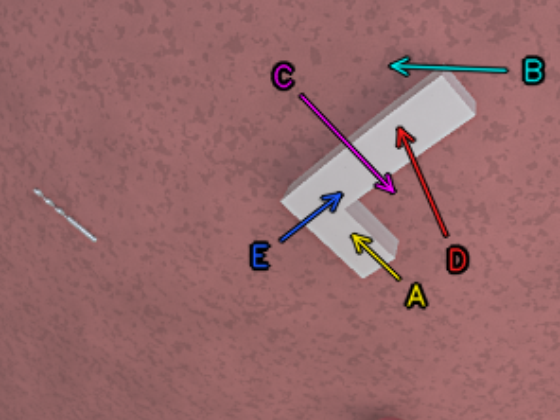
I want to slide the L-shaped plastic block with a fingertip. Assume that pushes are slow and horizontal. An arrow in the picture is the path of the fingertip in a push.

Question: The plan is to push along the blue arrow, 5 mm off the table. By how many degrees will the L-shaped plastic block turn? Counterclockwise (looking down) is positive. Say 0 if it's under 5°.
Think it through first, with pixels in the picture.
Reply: The push goes from [281, 240] to [339, 194].
In the picture, it goes mostly right.
The center of mass is at [368, 176]. Projected to the push's height, it's at [369, 172].
The push's line passes through the center of mass.
Pushing right, through the center of mass, slides it with almost no turn.
Answer: 0
